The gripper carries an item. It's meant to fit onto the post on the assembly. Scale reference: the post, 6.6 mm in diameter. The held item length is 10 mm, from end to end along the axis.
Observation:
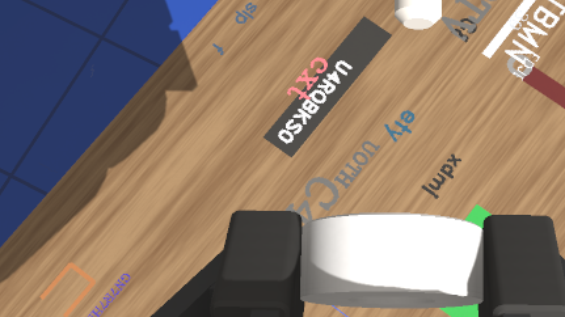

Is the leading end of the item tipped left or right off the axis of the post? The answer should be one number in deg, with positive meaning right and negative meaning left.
0
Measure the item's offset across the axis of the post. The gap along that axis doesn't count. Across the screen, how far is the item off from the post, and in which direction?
3.2 mm to the left
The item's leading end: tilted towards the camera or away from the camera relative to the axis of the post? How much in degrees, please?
away, 1 degree
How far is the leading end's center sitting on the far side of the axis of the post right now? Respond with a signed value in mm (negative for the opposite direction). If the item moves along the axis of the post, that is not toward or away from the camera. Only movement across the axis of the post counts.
1.6
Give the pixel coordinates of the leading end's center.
(392, 229)
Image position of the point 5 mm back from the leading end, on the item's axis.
(392, 265)
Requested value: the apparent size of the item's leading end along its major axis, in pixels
181 px
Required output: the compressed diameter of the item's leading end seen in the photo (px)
31 px
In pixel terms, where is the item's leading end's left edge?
(302, 227)
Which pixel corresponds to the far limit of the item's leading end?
(393, 243)
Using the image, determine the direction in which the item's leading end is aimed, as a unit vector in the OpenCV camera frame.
[0.01, -0.99, 0.15]
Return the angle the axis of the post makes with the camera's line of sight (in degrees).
68 degrees
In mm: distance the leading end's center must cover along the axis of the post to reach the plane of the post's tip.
28.5 mm
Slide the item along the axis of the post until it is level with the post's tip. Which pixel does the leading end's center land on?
(395, 27)
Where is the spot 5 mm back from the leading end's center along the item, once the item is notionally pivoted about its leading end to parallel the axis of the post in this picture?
(392, 265)
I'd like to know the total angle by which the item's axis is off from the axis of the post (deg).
1 degree
